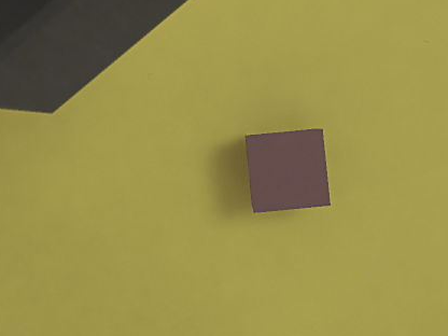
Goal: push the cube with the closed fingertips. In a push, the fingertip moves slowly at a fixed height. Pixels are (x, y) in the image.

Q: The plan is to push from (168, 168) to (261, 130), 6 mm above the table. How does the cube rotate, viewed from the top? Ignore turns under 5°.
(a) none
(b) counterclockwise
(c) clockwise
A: c
